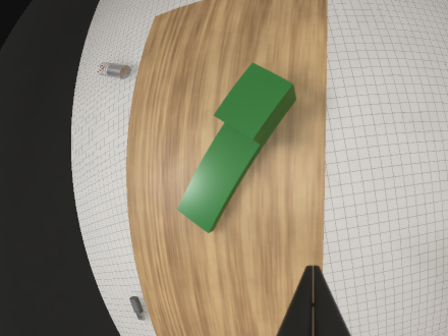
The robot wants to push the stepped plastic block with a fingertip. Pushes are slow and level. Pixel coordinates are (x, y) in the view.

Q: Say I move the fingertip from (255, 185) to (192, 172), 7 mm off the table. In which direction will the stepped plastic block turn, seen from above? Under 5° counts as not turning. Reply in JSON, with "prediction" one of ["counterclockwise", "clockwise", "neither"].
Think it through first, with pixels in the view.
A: In the view, it goes mostly left.
The center of mass is at (241, 132).
The push's line passes below the center of mass.
Pushing left, below the center of mass, turns it clockwise.
Answer: {"prediction": "clockwise"}
